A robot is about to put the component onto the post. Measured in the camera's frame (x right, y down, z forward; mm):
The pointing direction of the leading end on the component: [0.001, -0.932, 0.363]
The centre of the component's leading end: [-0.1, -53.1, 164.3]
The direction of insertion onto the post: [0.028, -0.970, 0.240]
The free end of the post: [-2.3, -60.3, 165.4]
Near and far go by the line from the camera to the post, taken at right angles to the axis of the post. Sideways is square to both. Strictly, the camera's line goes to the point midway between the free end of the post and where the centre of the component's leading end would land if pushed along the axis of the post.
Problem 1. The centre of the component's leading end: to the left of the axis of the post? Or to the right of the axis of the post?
right
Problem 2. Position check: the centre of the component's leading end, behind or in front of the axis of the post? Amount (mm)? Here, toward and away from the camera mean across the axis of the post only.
0.6 mm behind
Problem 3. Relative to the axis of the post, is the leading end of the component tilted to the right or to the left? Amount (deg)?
1° left
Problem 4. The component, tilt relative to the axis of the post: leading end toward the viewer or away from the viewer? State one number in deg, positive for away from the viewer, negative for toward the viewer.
7
